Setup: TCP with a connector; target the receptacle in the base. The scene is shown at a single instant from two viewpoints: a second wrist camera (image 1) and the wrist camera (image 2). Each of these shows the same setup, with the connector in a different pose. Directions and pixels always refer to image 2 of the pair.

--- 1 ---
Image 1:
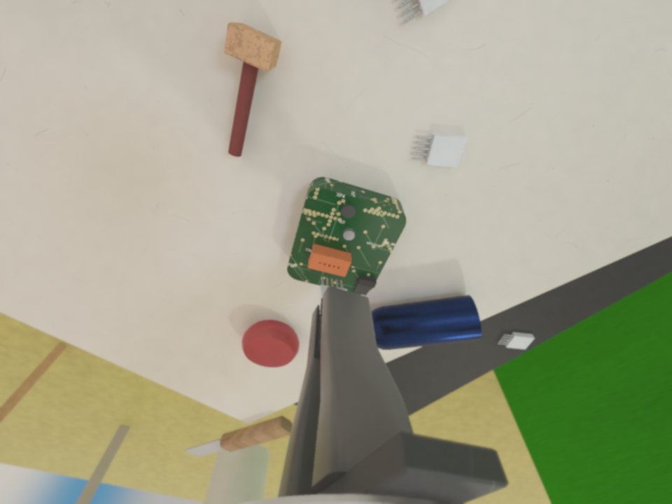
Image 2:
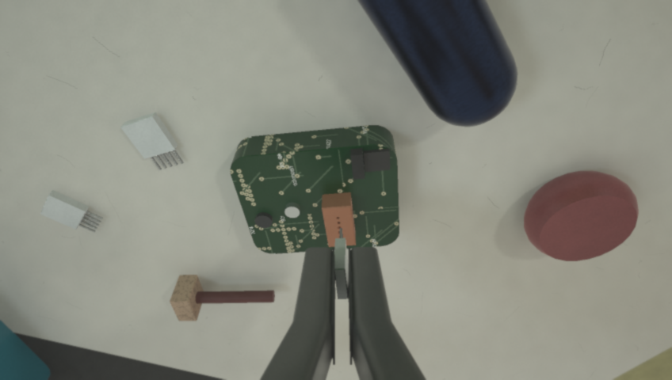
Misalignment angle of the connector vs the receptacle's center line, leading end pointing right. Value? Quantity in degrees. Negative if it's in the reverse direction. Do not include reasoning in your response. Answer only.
1
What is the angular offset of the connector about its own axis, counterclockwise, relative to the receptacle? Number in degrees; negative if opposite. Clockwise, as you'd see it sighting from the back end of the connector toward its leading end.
-1
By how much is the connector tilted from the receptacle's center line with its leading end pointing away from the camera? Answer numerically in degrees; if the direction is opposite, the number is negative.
7
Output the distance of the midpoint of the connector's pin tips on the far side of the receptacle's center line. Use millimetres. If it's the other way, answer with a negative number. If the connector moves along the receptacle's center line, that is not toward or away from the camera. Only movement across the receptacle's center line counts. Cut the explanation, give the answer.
-2.2
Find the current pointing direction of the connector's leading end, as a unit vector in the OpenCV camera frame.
[0.03, -0.54, 0.84]

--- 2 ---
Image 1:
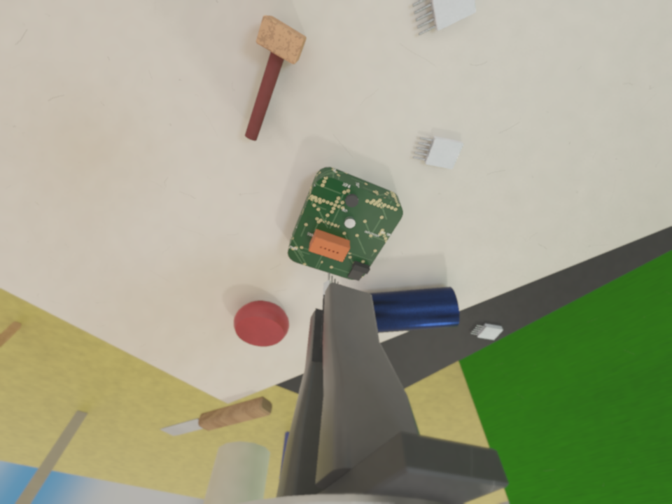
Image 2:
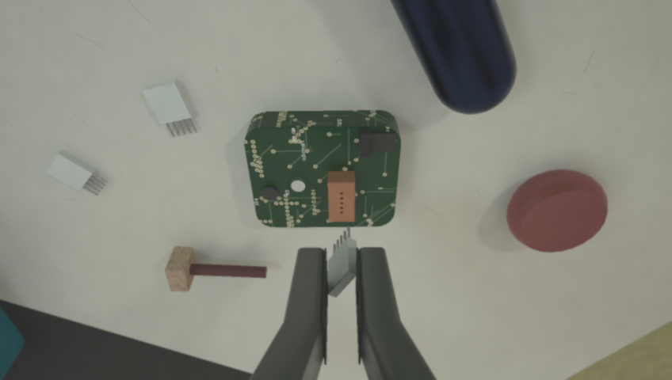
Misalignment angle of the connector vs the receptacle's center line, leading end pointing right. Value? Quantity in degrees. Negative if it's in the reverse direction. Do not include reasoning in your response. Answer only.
0
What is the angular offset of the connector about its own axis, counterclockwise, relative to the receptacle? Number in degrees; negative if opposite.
-31
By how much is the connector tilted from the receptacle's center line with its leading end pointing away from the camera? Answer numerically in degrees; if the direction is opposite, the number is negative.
0
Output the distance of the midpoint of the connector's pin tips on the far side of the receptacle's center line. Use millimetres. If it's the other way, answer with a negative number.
-3.6
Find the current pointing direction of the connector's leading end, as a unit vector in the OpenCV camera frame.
[0.00, -0.62, 0.79]

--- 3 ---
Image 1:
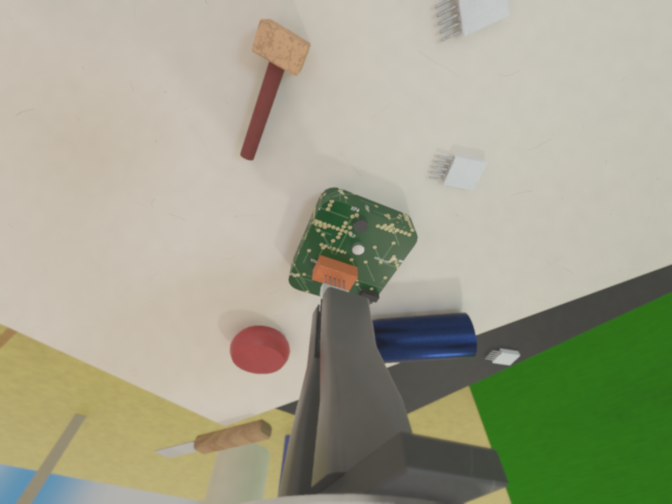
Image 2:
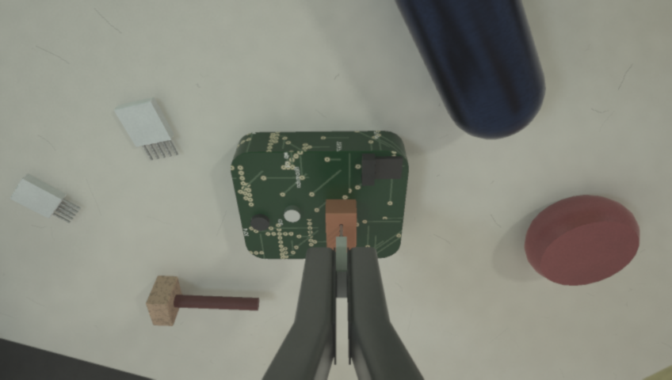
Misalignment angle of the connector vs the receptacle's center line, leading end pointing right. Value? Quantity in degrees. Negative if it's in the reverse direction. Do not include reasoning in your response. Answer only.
0
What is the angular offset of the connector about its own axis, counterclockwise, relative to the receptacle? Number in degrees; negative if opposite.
0
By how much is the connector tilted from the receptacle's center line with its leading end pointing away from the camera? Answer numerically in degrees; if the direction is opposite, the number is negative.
0
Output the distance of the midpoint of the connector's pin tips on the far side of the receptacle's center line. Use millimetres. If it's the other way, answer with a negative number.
0.0
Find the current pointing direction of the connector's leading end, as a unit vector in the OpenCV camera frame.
[0.00, -0.61, 0.79]

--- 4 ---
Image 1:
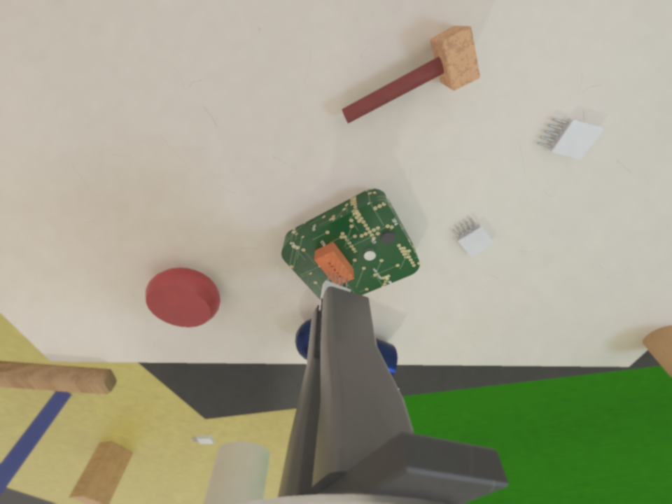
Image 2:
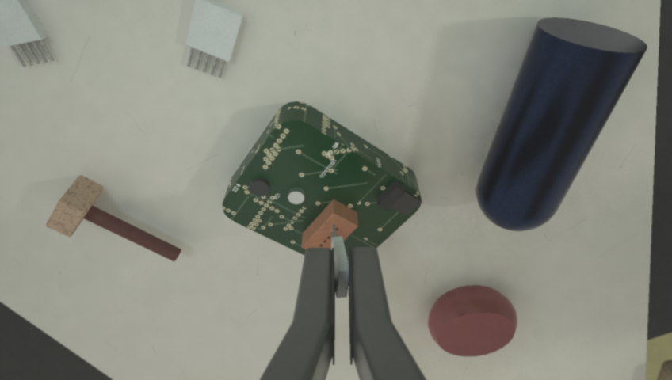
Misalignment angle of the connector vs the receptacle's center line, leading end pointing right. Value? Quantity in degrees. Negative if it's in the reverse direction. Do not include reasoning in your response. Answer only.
-9
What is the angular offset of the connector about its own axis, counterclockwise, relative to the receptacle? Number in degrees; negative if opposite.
32
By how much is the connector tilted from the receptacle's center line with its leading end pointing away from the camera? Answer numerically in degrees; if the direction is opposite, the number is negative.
-1
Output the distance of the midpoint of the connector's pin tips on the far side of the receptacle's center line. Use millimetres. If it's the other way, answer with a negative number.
-2.6
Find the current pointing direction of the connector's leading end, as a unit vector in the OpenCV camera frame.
[-0.15, -0.63, 0.77]

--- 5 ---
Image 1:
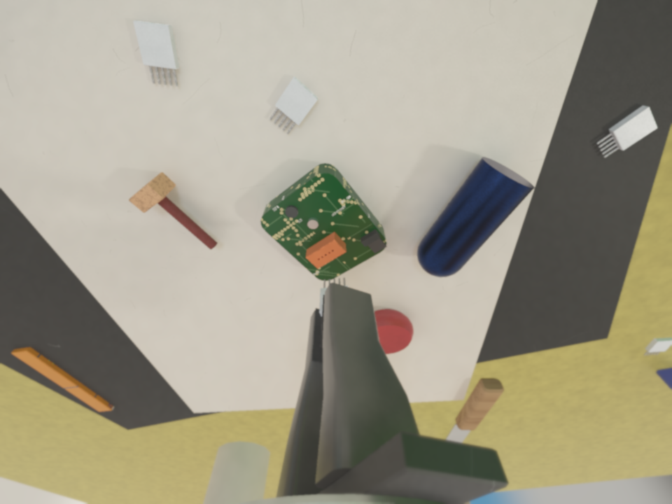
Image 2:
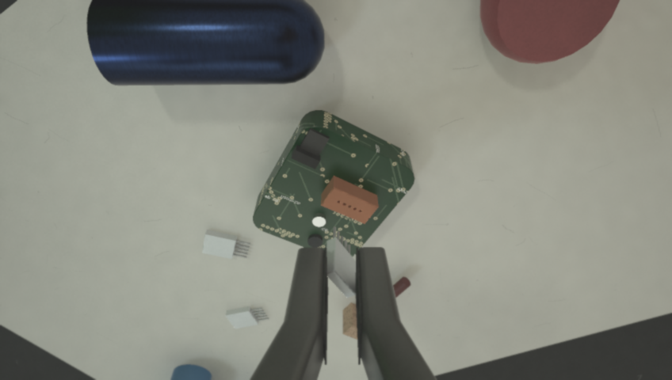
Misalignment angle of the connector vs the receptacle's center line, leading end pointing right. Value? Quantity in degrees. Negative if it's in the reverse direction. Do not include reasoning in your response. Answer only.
1
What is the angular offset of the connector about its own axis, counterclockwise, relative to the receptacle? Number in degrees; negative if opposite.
-30
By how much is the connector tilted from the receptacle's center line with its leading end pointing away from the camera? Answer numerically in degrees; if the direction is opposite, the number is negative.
1
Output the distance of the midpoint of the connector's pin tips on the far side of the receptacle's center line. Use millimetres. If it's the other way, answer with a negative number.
-4.1
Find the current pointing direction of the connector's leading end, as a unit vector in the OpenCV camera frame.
[0.02, -0.60, 0.80]

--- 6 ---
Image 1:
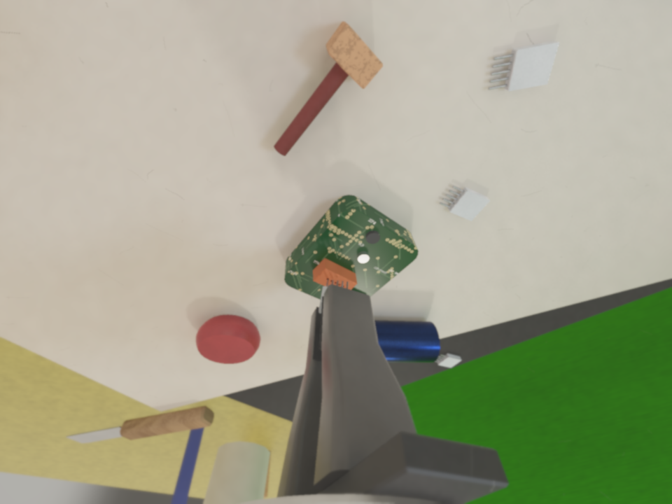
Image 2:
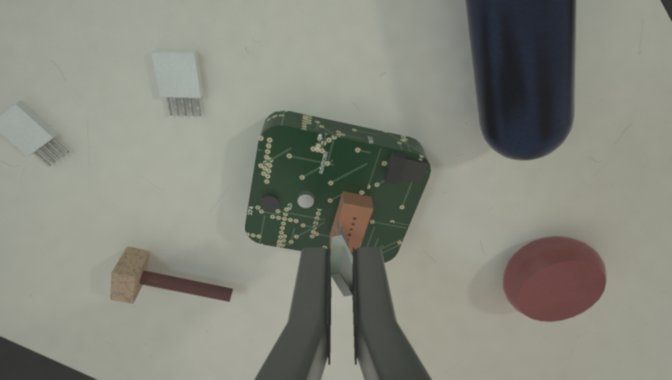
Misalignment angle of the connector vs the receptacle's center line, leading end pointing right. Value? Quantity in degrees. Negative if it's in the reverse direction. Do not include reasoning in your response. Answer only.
4
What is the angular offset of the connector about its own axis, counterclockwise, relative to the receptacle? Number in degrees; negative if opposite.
33
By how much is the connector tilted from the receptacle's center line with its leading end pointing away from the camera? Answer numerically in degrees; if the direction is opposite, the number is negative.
-11
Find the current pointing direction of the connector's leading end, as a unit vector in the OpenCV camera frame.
[0.04, -0.69, 0.72]
